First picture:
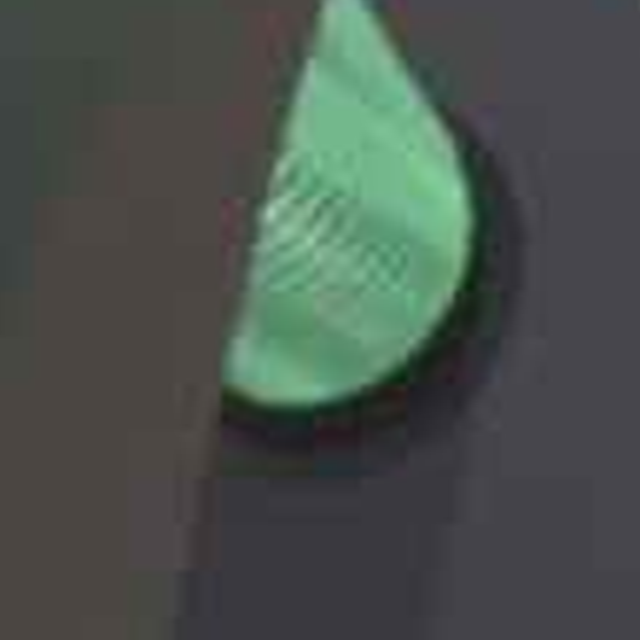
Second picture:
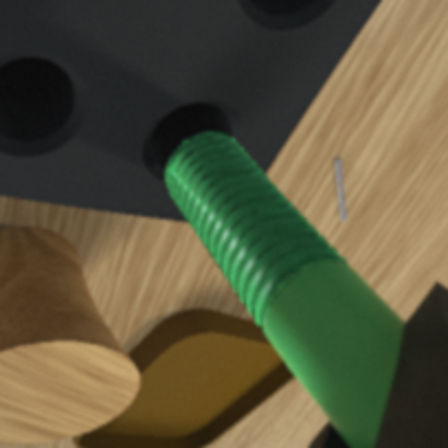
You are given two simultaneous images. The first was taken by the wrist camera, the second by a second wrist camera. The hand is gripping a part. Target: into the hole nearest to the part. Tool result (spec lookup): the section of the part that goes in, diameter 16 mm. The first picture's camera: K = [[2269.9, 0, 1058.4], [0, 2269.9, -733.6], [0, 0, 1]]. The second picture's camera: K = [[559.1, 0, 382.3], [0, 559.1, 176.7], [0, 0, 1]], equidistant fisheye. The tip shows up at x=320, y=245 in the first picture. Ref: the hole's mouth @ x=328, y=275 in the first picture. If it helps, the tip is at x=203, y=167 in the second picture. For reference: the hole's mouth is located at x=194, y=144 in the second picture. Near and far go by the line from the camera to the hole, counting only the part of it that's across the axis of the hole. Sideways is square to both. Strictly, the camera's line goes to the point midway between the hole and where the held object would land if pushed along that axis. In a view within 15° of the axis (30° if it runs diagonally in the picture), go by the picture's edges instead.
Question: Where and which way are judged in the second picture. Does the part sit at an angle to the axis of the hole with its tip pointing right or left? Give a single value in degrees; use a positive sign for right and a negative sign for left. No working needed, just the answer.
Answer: -8
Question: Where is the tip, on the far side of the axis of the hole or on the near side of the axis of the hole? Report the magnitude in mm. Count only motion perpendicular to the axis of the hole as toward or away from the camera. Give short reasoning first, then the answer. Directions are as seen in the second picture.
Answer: The second picture: tip at x=203, y=167, hole at x=194, y=144
The first picture: tip at x=320, y=245, hole at x=328, y=275
Let g be the gap along the axis, d the offset away from the second picture's camera, and s the offset to the right in the second picture
s ≈ -0.2 mm
In the second picture it looks 4.6 mm out along the axis: 0.66 g + 0.75 d = 4.6
In the first picture it looks -0.1 mm across the axis (right is positive): 0.83 d - 0.55 s = -0.1
Solving: g = 7.3 mm, d = -0.3 mm
=> Near side, 0.3 mm
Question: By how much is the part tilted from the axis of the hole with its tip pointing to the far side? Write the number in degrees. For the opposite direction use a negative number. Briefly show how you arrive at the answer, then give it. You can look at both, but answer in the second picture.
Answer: If it were straight, the part would be seen about 44° from end-on
It's seen about 38° from end-on
Its rear end leans 44 - 38 = 6° to the near side, so its tip points to the far side
=> 6
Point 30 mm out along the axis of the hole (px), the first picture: x=292, y=93
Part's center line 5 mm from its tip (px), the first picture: x=296, y=218
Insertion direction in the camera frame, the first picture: [-0.19, 0.61, 0.77]
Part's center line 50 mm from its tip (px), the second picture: x=359, y=360
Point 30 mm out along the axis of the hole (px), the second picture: x=248, y=258
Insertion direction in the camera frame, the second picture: [-0.50, -0.64, 0.58]
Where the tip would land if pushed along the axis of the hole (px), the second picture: x=192, y=144
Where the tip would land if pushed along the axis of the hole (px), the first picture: x=327, y=282
